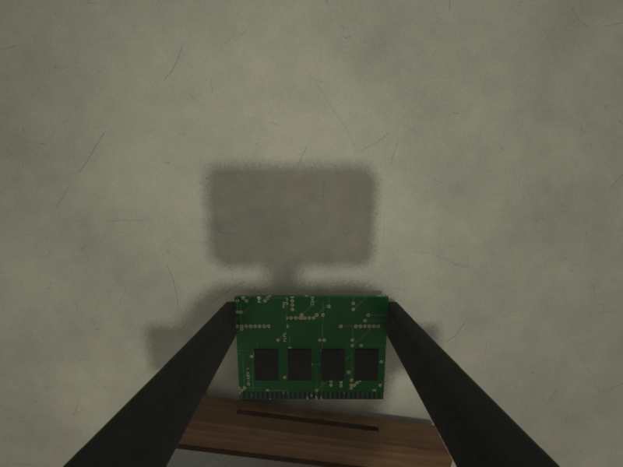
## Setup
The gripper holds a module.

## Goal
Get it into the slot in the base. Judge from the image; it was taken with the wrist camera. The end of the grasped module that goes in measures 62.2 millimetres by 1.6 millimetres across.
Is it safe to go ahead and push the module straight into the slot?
Not yet. Swing the module's tail end 8 degrees right, pivoting on its leading end. Then guide it straight in.
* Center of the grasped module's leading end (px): (311, 398)
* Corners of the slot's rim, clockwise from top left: (239, 408), (376, 425), (377, 430), (237, 412)
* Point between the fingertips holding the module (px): (311, 315)
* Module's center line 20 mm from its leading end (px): (311, 356)
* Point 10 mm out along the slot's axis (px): (311, 400)
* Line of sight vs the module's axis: 48 degrees
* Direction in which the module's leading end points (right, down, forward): [0.00, 0.99, 0.16]
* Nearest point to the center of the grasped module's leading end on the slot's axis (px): (311, 398)
